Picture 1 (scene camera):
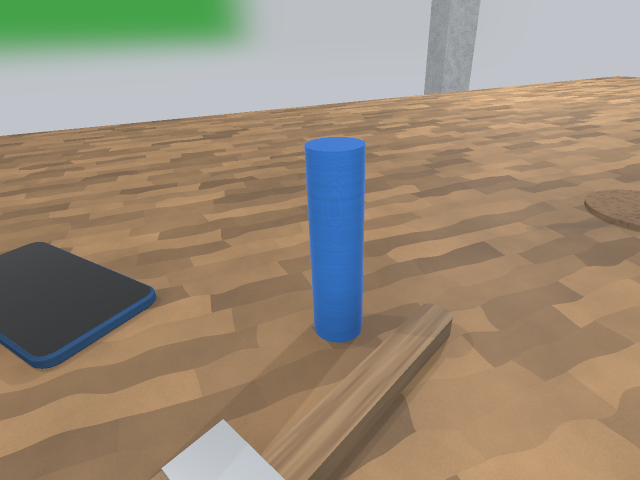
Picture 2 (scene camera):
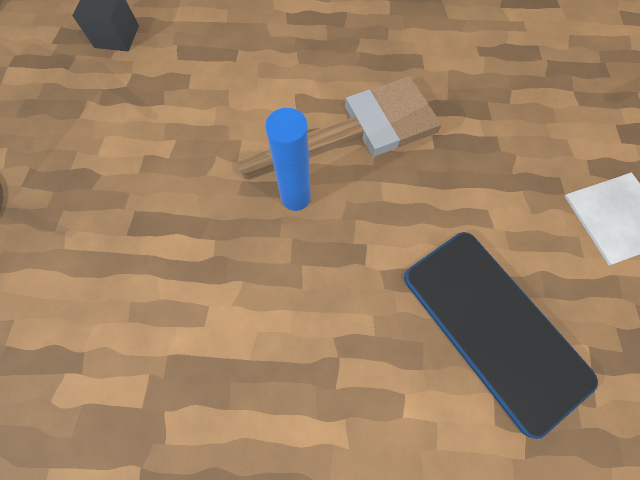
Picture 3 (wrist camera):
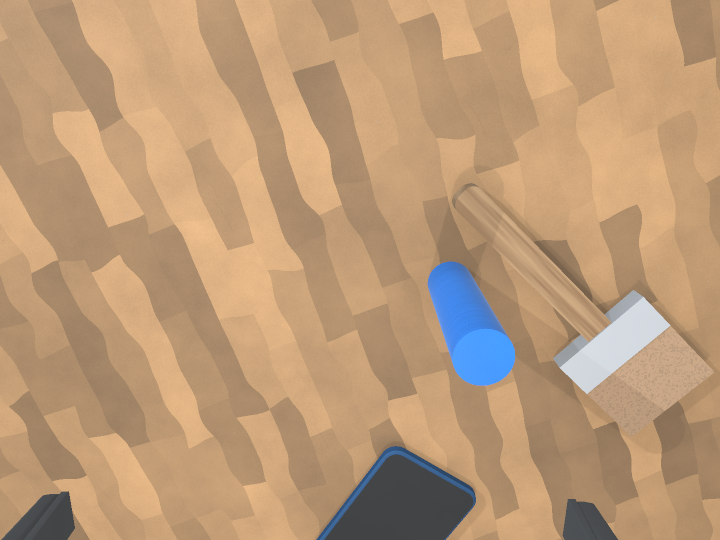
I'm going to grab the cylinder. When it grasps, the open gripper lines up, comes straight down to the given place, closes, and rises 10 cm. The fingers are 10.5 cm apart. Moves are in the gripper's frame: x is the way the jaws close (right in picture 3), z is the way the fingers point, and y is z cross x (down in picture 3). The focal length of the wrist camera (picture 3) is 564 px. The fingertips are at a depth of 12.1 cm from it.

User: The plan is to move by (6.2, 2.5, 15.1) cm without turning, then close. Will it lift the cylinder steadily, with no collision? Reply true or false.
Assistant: true
